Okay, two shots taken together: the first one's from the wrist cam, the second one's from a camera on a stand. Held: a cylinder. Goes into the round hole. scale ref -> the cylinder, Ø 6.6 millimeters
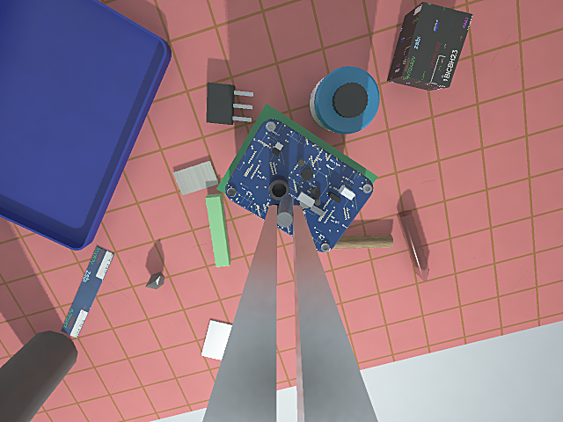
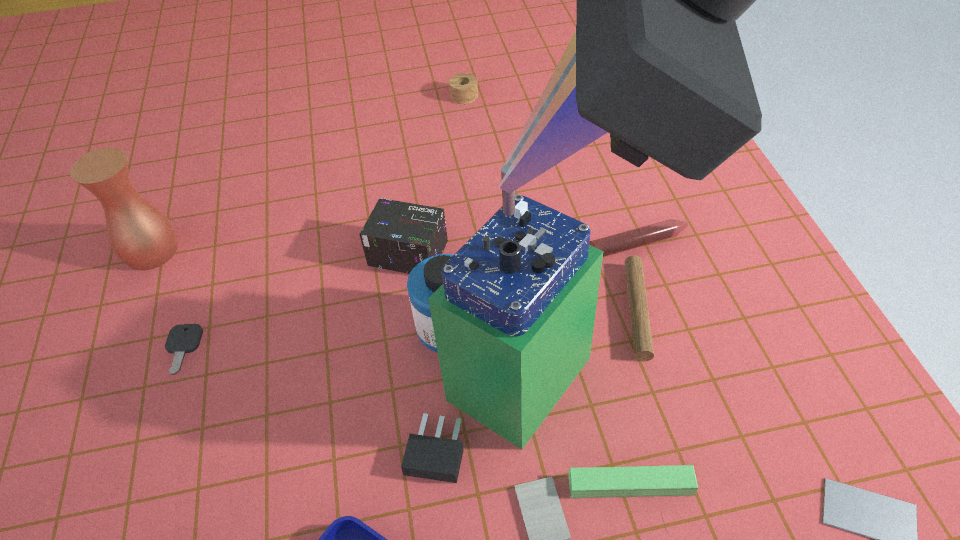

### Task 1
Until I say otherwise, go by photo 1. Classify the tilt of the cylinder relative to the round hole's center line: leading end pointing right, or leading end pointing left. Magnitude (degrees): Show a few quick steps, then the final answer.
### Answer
Leading end at (286, 200)
30 mm back along its center line: (284, 218)
If it were straight, that would be at (289, 219)
The difference has a component of 4.8 px left
At about 2.4 px/mm, that's 4.8 / 2.4 = 2.0 mm
Its tail end leans asin(2.0 / 30) = 4° that way, so its leading end points right
=> Right, 4 degrees
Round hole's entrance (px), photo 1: (279, 190)
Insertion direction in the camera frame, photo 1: [-0.02, -0.28, 0.96]
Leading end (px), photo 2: (509, 211)
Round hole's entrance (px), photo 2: (509, 247)
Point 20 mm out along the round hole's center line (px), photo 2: (509, 222)
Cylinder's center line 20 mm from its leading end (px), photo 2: (508, 184)
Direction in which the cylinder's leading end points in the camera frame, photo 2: [0.06, 0.60, 0.80]
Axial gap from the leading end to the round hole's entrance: 24.7 mm
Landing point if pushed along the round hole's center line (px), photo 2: (509, 242)
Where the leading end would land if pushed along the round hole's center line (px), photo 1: (285, 189)
